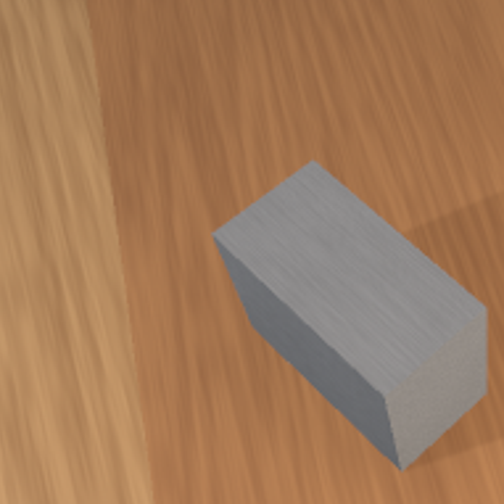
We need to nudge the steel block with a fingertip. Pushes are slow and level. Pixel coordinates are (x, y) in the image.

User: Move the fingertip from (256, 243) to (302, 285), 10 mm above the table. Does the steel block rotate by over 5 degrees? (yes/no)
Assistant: no
